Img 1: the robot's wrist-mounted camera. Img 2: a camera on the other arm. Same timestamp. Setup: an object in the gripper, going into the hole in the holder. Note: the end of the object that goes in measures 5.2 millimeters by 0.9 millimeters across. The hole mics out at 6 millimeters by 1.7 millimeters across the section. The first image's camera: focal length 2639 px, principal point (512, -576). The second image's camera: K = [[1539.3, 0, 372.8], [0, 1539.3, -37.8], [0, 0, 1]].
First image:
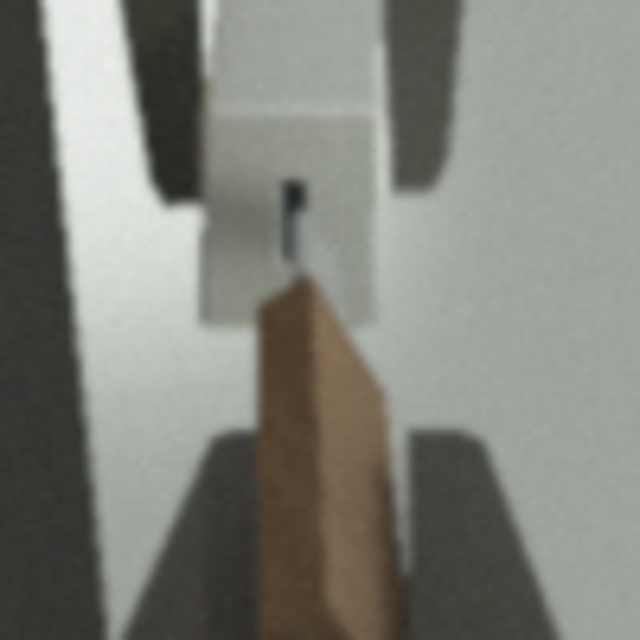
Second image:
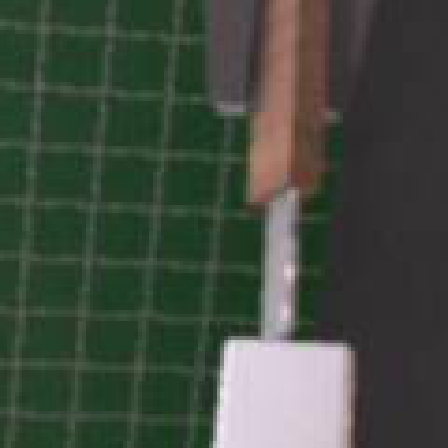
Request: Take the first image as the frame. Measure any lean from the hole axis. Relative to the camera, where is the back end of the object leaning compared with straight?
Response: Toward the camera
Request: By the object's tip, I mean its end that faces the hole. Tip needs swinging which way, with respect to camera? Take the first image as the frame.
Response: Toward the camera.
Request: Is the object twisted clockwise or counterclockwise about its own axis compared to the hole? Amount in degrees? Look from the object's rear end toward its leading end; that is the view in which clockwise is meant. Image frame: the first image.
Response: 31.1° counterclockwise
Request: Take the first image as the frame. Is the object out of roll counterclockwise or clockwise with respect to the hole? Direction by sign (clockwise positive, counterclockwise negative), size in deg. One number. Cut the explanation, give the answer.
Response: -31.1
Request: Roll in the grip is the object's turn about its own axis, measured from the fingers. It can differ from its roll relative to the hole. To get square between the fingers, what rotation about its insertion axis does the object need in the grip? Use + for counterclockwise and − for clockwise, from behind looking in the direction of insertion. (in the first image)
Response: -31.3°
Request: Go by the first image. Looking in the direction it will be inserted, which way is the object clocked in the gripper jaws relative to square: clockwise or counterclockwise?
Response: Counterclockwise
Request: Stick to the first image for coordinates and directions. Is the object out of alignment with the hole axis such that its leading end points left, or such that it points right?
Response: left
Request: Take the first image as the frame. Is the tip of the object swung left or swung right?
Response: It's swung left.
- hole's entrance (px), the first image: (290, 223)
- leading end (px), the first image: (315, 243)
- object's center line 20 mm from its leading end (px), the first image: (324, 399)
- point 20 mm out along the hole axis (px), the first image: (283, 398)
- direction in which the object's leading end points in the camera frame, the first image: [-0.10, -0.14, 0.99]
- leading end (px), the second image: (277, 336)
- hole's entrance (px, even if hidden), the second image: (291, 363)
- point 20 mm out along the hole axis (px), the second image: (307, 172)
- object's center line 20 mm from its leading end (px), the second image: (286, 143)
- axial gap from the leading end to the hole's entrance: 2.6 mm
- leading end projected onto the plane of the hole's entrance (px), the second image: (275, 362)
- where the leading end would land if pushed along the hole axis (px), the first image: (316, 222)
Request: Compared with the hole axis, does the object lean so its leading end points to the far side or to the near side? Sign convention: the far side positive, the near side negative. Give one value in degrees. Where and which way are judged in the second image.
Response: +4.3
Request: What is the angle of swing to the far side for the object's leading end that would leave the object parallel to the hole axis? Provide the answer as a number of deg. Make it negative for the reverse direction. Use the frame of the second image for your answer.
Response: -4.3
